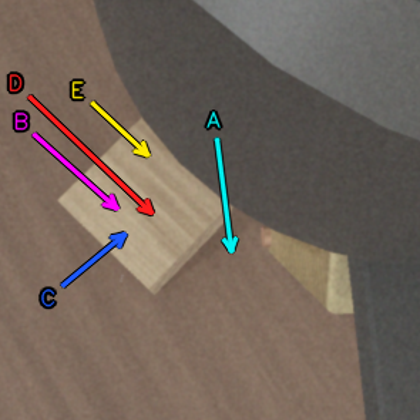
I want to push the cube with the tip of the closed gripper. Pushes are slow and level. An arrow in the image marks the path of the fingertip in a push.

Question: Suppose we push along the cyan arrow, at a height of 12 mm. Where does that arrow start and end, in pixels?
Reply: From [217, 139] to [231, 250]

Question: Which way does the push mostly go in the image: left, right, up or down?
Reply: down

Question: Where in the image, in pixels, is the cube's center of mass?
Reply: [150, 211]

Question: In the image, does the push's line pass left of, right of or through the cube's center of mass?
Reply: Right of it

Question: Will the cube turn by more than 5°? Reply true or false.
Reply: true
